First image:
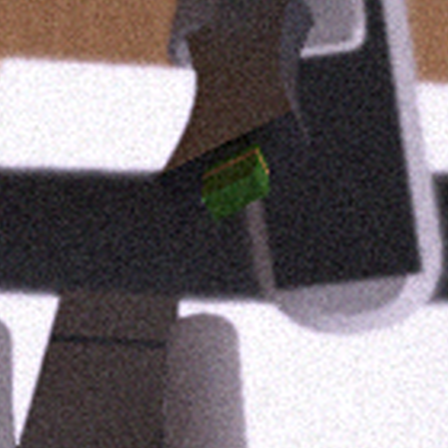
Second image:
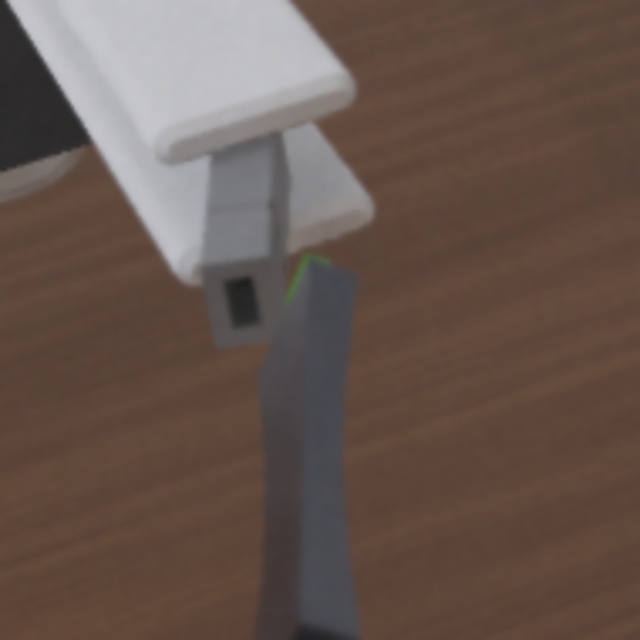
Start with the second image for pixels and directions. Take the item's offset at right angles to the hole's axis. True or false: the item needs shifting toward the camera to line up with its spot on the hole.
False
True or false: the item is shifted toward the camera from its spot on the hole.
True
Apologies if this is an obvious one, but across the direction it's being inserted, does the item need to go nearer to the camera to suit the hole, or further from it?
further
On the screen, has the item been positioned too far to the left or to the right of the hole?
It has been positioned too far to the right.
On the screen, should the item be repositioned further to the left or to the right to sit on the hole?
It should be repositioned further to the left.
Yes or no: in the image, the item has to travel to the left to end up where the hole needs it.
Yes
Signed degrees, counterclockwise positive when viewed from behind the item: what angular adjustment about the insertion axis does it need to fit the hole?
+30
